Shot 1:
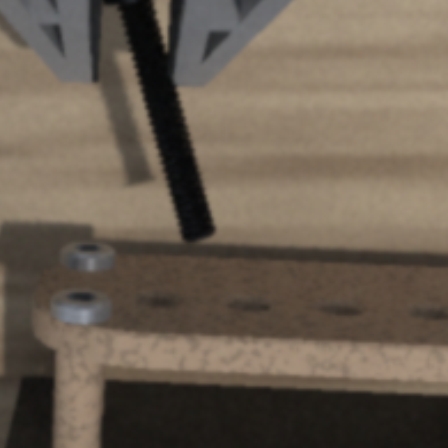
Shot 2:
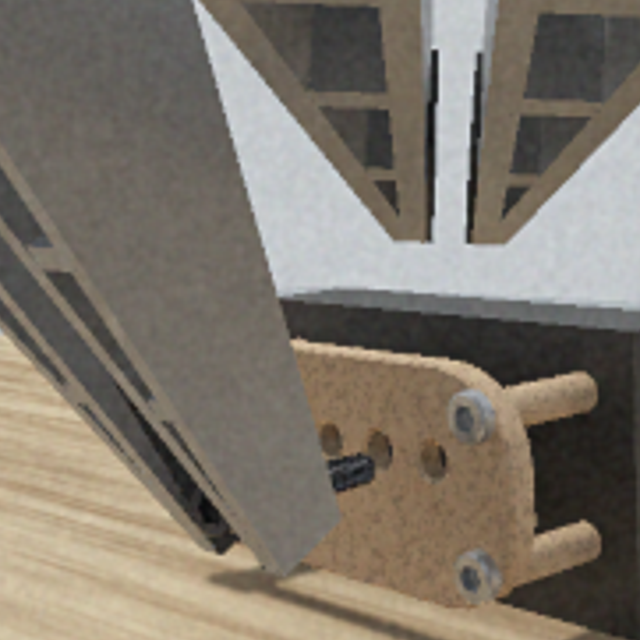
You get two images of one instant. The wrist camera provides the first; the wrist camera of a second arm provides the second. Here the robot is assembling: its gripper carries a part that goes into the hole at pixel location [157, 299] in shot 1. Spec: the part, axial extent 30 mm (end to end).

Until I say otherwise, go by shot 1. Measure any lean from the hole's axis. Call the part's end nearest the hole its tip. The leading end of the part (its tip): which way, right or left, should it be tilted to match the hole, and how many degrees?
Left, 17°

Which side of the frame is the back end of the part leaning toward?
Left

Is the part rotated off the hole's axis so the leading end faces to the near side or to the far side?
Far side

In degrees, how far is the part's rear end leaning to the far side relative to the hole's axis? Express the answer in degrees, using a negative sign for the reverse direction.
-6

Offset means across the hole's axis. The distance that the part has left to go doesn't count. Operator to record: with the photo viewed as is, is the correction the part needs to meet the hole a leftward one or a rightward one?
Leftward
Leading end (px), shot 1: (199, 235)
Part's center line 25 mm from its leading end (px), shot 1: (138, 13)
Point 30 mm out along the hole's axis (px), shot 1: (170, 23)
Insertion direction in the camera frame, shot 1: [-0.04, 0.97, 0.24]
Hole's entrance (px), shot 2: (431, 461)
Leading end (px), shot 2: (362, 469)
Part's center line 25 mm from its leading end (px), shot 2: (237, 501)
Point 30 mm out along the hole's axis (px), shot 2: (228, 512)
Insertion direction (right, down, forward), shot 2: [0.74, -0.14, 0.66]
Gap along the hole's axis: 7.4 mm
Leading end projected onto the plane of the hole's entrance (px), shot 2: (408, 457)
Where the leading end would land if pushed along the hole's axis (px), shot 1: (195, 300)

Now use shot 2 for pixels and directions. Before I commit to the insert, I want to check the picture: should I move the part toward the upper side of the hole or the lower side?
Move it toward the lower side in the picture.

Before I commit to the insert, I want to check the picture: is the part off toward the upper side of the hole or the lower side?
It's off toward the upper side in the picture.
